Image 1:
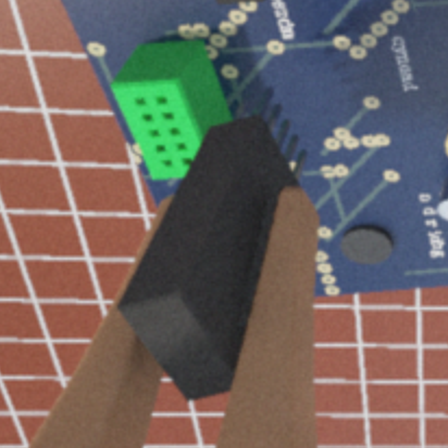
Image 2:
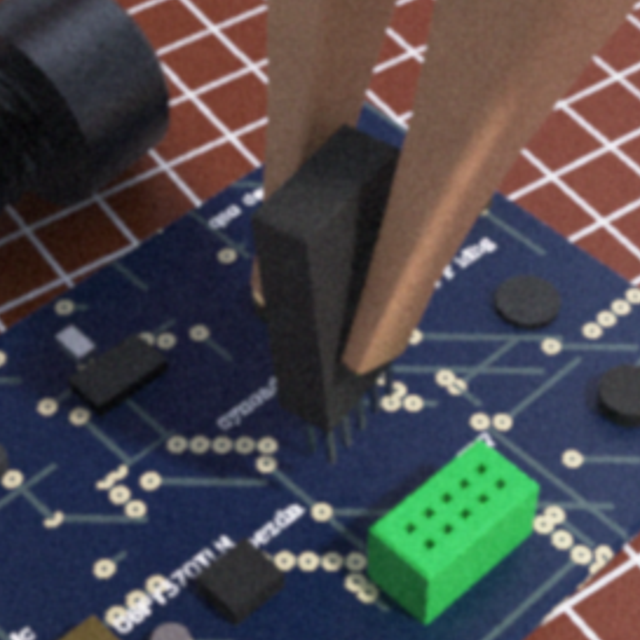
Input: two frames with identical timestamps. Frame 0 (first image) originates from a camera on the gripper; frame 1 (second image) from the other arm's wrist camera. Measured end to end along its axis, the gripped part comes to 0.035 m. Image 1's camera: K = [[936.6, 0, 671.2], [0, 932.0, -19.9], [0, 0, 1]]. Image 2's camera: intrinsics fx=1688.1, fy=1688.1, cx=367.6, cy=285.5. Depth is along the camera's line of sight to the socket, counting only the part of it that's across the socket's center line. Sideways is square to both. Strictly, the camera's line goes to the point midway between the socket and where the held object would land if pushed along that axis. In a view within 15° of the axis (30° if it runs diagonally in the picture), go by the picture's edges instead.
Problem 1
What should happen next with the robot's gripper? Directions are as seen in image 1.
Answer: Tilt the gripped part's back end 4.0° away from the viewer, pivoting on its leading end. Turn it 9.9° clockwise, as seen from its back end. Move the gripped part 11.4 mm to the left and 8.5 mm away from the viewer. Then slide it straight in.
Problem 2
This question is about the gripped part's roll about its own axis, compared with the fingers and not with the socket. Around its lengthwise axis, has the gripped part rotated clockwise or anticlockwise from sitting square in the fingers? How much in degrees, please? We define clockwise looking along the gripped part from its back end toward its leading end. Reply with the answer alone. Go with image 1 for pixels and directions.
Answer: Anticlockwise, 10.0°
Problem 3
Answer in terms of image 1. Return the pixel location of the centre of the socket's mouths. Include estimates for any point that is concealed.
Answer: [164, 132]
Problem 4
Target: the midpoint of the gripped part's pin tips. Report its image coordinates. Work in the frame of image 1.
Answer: [277, 124]
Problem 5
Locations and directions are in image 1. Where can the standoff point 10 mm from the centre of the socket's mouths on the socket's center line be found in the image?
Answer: [131, 190]
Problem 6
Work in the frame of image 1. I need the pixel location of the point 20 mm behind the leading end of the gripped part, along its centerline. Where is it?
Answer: [230, 238]
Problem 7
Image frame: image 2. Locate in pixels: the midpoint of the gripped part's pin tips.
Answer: [350, 422]
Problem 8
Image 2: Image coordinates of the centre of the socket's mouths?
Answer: [454, 505]
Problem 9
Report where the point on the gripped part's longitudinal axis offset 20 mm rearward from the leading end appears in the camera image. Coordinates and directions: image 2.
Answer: [337, 291]
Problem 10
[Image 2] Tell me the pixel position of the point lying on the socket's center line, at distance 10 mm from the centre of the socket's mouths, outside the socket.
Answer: [460, 443]
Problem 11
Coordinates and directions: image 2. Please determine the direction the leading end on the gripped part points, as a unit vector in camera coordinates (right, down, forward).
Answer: [0.05, 0.67, 0.74]
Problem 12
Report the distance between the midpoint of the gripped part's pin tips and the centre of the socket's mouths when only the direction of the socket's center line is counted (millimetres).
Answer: 0.5 mm
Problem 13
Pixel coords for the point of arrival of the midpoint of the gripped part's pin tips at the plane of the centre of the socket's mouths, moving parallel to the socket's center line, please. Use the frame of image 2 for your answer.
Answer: [350, 425]
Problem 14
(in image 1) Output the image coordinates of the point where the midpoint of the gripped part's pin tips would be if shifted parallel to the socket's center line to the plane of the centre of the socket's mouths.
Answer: [278, 121]
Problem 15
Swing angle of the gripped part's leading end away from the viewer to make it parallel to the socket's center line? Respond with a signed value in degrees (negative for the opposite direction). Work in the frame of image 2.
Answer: -0.5
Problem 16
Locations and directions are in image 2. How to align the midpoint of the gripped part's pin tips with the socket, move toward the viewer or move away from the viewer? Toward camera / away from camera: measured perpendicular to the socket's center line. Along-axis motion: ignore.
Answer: Toward
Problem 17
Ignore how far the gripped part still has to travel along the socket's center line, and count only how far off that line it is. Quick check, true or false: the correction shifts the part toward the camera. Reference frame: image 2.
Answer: True
